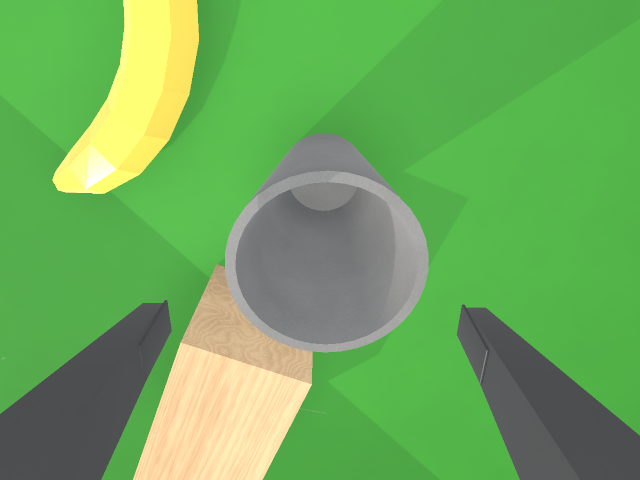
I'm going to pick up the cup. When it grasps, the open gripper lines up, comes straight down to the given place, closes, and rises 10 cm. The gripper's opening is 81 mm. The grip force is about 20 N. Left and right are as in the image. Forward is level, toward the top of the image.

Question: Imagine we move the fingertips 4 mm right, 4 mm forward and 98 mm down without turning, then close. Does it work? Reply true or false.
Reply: true

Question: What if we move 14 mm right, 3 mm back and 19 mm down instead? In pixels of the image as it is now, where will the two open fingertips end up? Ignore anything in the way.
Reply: (232, 291) and (483, 294)

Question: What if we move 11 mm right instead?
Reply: (209, 315) and (498, 319)
